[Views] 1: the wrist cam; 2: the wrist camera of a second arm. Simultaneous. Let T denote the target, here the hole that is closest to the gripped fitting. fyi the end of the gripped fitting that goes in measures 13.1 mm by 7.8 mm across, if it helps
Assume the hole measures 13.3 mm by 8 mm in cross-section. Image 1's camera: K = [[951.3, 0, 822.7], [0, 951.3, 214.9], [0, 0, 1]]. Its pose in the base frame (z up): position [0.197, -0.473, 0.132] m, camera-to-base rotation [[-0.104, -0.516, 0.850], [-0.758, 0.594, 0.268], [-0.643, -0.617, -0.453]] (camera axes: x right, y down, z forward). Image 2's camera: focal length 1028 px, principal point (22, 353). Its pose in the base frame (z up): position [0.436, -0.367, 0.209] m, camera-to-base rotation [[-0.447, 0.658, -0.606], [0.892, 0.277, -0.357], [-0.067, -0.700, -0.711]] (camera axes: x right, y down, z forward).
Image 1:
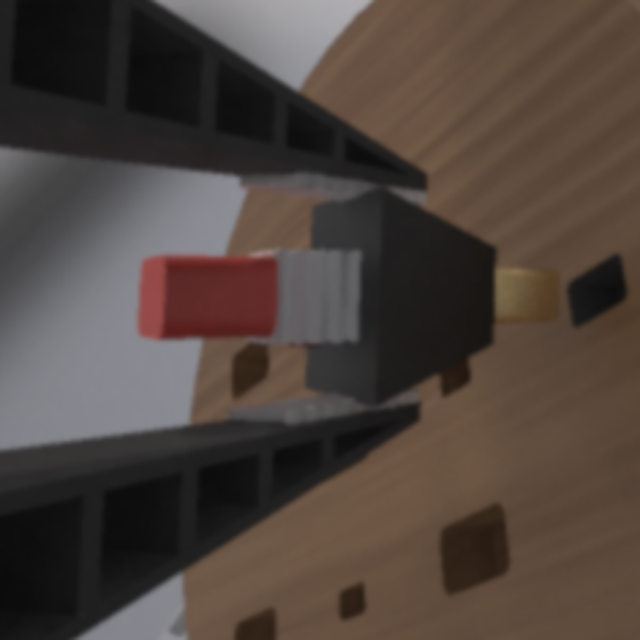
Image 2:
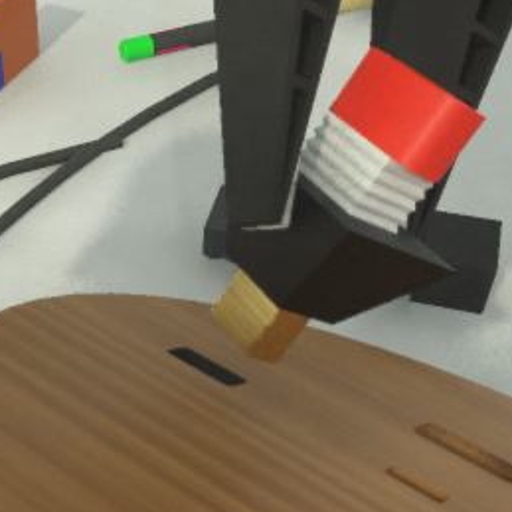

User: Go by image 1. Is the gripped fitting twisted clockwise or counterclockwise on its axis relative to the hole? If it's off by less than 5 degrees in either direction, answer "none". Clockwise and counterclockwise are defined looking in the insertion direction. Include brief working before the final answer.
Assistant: Across its tip, its midline runs from (540, 320) to (541, 270)
Matched to the hole, that would run from (544, 318) to (536, 272)
So it's rolled about 23° clockwise
Final answer: clockwise
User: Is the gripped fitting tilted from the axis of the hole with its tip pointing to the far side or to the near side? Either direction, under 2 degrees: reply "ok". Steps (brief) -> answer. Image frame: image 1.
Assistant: If it were straight, the gripped fitting would be seen about 54° from end-on
It's seen about 65° from end-on
Its back end leans 65 - 54 = 11° to the far side, so its tip points to the near side
Final answer: near side
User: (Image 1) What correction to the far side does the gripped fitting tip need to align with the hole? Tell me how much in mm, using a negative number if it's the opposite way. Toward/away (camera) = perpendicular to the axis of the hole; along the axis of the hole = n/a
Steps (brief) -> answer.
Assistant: Image 1: tip at (540, 295), hole at (596, 291)
Image 2: tip at (242, 338), hole at (206, 366)
Let g be the gap along the axis, d the offset away from image 1's camera, and s the offset downward in image 1
s ≈ 1.6 mm
In image 1 it looks 7.9 mm out along the axis: 0.78 g + 0.63 d = 7.9
In image 2 it looks 6.5 mm out along the axis: 0.96 g - 0.22 d + 0.19 s = 6.5
Solving: g = 7.3 mm, d = 3.5 mm
Final answer: -3.5
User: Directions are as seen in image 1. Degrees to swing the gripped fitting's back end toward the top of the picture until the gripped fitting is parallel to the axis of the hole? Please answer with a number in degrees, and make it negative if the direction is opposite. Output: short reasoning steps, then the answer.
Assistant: Tip at (540, 295)
30 mm back along its center line: (319, 296)
If it were straight, that would be at (338, 271)
The difference has a component of 27.4 px toward the bottom of the picture
At about 8.01 px/mm, that's 27.4 / 8.01 = 3.4 mm
Its back end leans asin(3.4 / 30) = 7° that way, so its tip points toward the top of the picture
Final answer: 7
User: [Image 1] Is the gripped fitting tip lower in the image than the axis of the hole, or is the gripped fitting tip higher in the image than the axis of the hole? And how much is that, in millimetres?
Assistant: lower, 1.6 mm
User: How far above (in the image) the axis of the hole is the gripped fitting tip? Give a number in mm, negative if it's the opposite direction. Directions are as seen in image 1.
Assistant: -1.6
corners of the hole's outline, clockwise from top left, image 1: (565, 283), (620, 249), (629, 298), (573, 331)
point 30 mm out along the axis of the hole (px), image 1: (411, 267)
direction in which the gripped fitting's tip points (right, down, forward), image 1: [0.74, 0.05, 0.67]
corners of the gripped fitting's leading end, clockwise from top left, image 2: (208, 311), (238, 320), (277, 365), (246, 357)
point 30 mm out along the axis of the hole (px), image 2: (277, 200)
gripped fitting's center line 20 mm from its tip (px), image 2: (314, 238)
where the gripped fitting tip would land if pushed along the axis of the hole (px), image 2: (225, 377)
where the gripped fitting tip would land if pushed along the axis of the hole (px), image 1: (580, 299)
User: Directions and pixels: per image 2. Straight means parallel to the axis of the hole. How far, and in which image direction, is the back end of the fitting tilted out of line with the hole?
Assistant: 12° to the right
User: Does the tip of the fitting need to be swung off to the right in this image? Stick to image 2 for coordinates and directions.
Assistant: Yes.
